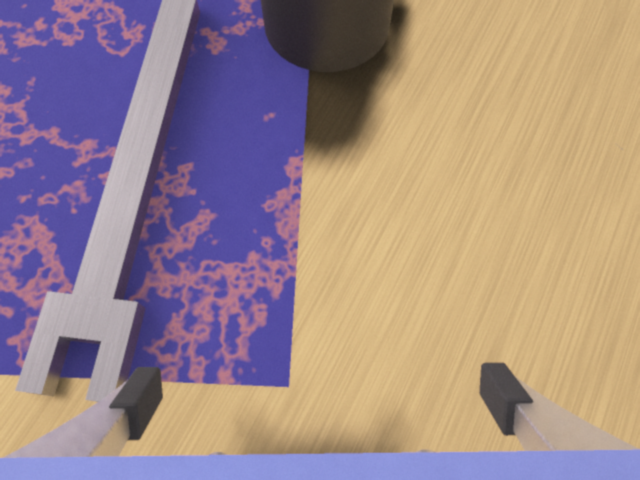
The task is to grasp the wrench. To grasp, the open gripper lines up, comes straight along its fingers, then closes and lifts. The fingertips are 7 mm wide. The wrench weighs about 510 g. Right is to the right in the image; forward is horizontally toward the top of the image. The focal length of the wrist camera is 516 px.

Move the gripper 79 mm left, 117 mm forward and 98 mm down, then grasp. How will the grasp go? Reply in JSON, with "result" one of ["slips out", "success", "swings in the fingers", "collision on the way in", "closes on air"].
{"result": "success"}

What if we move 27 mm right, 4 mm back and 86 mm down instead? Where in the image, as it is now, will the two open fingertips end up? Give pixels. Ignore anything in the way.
(284, 415) and (486, 413)

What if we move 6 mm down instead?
(168, 385) and (473, 381)

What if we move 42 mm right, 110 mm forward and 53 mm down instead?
(319, 138) and (512, 136)
